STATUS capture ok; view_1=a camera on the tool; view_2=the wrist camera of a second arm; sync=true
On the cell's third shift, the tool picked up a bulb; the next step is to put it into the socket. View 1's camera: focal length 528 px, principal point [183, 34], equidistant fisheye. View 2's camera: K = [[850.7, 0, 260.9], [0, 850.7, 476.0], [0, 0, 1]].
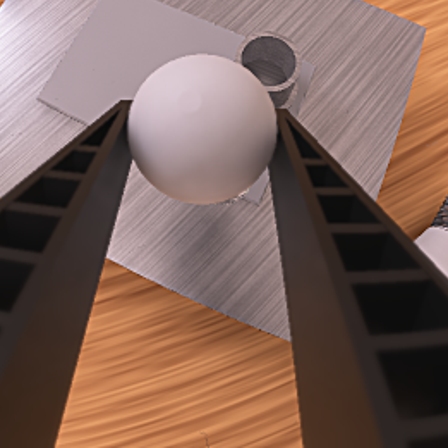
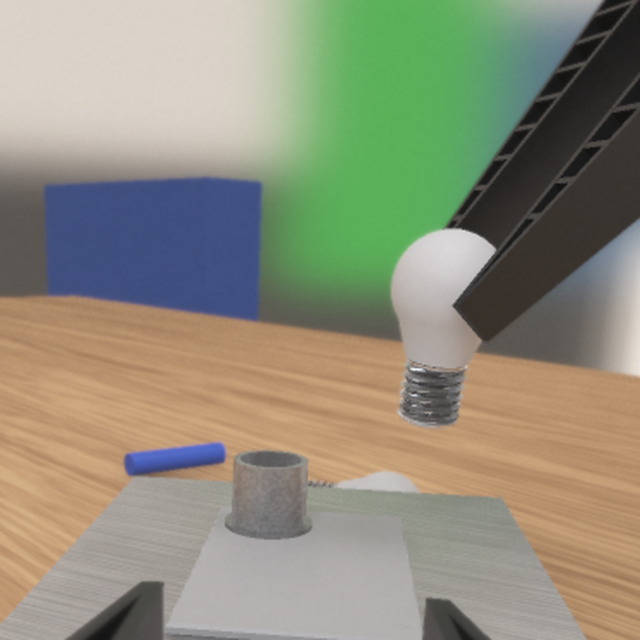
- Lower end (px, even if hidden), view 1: [222, 174]
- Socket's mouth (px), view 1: [268, 60]
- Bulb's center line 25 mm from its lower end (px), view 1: [209, 145]
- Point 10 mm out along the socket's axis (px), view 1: [273, 45]
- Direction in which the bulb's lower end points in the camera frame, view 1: [0.18, 0.49, 0.85]
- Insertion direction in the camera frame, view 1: [0.01, 0.48, 0.88]
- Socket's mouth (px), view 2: [270, 459]
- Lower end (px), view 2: [426, 417]
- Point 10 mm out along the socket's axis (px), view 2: [272, 424]
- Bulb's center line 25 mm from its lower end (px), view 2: [441, 328]
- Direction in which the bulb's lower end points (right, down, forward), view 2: [-0.08, 0.90, 0.42]
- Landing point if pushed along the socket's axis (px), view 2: [422, 465]
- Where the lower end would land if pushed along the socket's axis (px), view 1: [220, 185]

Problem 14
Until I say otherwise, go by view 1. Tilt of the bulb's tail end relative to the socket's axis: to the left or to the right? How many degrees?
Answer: Left, 9°

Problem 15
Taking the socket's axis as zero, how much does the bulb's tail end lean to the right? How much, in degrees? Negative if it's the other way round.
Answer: -9

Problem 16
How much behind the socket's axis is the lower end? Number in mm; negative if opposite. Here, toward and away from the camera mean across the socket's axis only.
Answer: -42.1

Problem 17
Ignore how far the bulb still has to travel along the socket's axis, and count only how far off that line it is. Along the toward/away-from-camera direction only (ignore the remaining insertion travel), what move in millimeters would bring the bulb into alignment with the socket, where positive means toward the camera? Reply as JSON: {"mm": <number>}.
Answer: {"mm": -42.1}

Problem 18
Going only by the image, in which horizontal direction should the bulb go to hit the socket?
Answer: Rightward

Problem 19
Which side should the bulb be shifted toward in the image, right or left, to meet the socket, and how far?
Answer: Right, 3.8 mm

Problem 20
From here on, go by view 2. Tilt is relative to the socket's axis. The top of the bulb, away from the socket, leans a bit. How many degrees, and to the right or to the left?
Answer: 4° to the right

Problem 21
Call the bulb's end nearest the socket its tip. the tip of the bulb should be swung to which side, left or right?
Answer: right

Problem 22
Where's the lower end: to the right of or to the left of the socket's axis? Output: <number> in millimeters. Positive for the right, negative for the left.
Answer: 42.2

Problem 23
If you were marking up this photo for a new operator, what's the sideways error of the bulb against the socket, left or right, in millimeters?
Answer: Right, 42.2 mm
